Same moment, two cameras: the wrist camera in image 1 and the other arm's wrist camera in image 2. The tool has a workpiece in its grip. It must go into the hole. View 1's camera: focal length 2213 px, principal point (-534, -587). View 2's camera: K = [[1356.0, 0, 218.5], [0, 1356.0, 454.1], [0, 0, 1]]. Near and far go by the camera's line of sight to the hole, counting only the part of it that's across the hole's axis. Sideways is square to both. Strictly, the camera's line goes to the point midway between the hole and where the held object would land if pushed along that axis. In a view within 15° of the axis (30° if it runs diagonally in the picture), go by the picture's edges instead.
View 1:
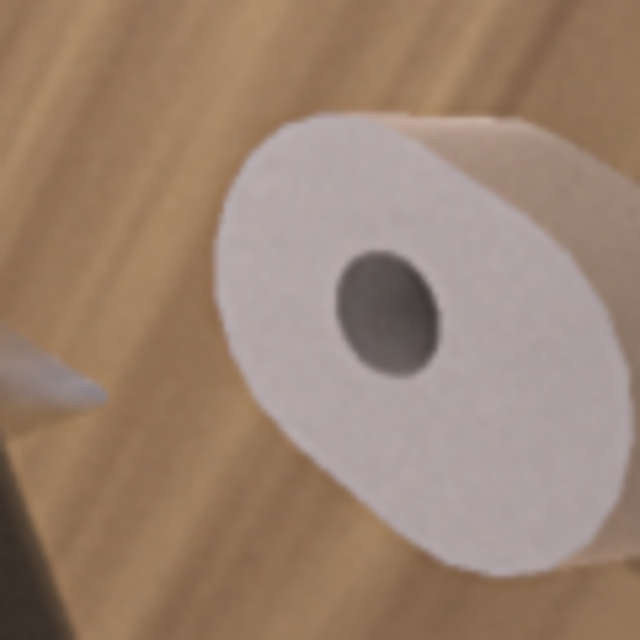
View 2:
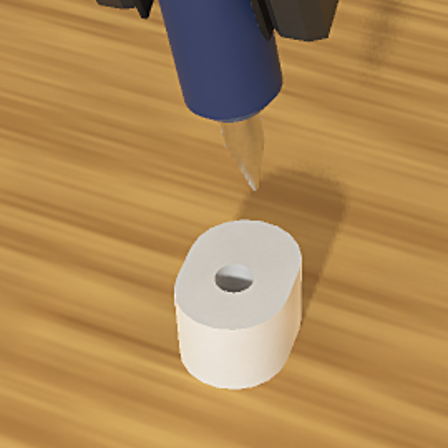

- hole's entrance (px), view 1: (386, 313)
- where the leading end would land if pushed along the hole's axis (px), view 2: (258, 283)
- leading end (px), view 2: (255, 188)
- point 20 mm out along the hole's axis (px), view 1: (87, 328)

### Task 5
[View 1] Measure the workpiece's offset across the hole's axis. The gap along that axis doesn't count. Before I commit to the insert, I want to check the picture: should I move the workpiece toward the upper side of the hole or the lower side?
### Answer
Move it toward the upper side in the picture.

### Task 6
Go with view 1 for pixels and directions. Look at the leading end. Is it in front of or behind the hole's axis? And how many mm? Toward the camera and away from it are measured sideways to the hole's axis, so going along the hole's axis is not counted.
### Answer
behind, 2.3 mm

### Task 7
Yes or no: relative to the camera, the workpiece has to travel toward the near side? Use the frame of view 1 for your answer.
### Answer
Yes
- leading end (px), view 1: (100, 397)

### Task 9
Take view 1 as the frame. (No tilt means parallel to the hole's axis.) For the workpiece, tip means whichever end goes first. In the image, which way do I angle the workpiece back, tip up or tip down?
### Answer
Tip up

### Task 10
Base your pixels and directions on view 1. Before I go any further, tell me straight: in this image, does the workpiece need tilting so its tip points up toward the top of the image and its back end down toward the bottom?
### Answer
Yes
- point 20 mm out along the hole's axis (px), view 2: (229, 168)
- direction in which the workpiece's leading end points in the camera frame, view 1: [0.79, 0.32, 0.52]
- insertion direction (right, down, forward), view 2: [0.04, 0.61, 0.79]
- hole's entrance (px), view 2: (234, 278)

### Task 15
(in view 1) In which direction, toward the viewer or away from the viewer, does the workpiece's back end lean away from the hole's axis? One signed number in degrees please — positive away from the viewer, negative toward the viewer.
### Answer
-5
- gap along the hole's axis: 17.4 mm
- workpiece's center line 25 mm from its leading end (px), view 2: (218, 21)
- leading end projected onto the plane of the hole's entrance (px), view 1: (358, 378)

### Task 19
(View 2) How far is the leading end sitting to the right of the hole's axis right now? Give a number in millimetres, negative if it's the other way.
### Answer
+3.3

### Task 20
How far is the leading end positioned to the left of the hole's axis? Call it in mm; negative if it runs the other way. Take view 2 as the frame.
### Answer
-3.3

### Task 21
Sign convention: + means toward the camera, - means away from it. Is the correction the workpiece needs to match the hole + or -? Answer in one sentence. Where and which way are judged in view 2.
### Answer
The correction is -.

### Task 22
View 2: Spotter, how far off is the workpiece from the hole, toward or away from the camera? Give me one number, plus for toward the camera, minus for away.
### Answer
+1.2 mm
